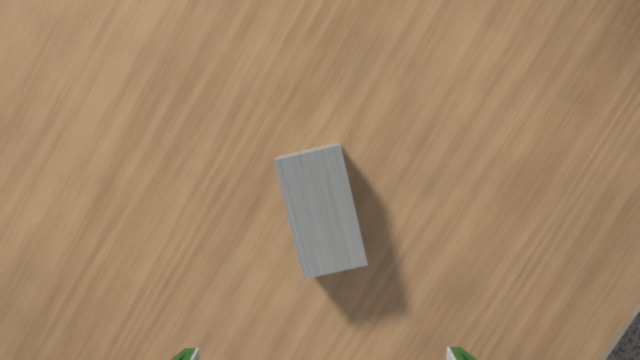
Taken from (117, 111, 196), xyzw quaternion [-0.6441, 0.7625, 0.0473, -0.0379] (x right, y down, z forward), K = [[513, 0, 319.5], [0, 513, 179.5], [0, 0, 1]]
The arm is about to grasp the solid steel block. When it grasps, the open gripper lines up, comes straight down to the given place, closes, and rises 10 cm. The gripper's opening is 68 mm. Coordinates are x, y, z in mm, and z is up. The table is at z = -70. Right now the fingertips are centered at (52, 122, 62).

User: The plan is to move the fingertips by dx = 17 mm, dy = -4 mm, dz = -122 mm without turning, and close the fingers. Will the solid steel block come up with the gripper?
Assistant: Yes
